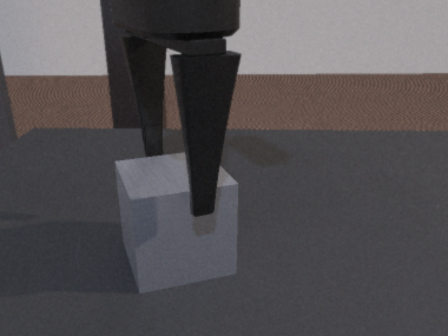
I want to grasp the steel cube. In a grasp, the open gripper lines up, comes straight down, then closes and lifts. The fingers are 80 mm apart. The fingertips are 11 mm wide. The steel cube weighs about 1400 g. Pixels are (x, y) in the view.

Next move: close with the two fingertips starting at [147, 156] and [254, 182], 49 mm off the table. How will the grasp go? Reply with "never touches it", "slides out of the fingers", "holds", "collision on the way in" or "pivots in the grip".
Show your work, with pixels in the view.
Way in: clear.
The fingers overlap it by 8 mm from their tips.
They meet a corner or a slope.
That's too steep for friction to hold.
Answer: slides out of the fingers
